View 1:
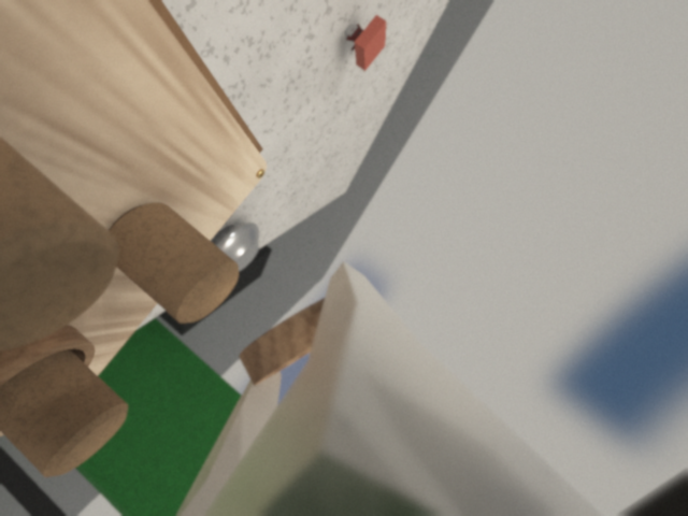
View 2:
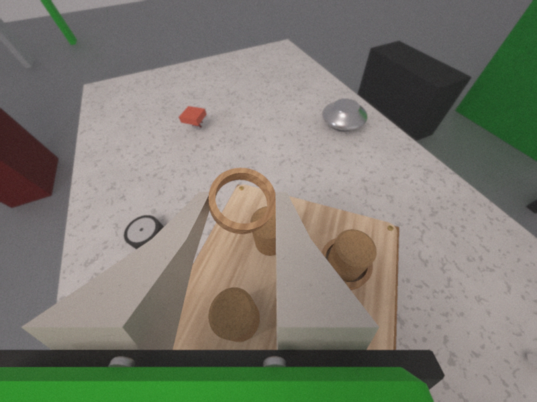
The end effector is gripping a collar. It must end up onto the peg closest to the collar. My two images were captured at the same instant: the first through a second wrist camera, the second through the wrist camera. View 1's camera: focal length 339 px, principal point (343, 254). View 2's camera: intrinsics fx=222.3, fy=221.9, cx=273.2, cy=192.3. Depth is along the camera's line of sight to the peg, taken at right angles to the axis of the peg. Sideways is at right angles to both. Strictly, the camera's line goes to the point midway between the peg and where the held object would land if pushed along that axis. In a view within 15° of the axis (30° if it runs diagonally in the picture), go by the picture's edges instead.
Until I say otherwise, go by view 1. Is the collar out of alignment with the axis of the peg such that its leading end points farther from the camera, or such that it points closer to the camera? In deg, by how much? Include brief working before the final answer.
If it were straight, the collar would be seen about 84° from end-on
It's seen about 83° from end-on
Its back end leans 84 - 83 = 1° closer to the camera, so its leading end points farther from the camera
=> farther, 1°
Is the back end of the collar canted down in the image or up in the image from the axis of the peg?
down
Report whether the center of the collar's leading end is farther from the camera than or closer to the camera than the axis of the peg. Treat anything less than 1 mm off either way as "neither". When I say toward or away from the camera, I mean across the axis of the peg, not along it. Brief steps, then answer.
View 1: leading end at (296, 322), peg at (214, 296)
View 2: leading end at (241, 203), peg at (268, 220)
Let g be the gap along the axis, d the offset away from view 1's camera, and s the offset downward in view 1
s ≈ -9.5 mm
In view 1 it looks 21.8 mm out along the axis: 0.95 g + 0.32 d + 0.01 s = 21.8
In view 2 it looks -13.8 mm across the axis (right is positive): 0.63 d + 0.78 s = -13.8
Solving: g = 26.5 mm, d = -10.1 mm
=> closer
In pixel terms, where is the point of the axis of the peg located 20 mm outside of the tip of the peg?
(261, 336)
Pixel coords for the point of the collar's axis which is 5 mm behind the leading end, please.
(305, 337)
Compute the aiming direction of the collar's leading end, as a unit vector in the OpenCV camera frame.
[-0.53, -0.82, 0.21]
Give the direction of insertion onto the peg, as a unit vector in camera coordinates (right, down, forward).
[-0.78, -0.61, 0.12]
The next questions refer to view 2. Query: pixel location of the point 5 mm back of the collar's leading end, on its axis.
(242, 199)
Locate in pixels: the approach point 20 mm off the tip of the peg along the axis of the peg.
(266, 203)
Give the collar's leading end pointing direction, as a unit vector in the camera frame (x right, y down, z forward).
[-0.25, 0.41, 0.88]
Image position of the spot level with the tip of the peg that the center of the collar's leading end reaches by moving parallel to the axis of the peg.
(247, 225)
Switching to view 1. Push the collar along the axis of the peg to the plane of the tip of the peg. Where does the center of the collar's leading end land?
(228, 265)
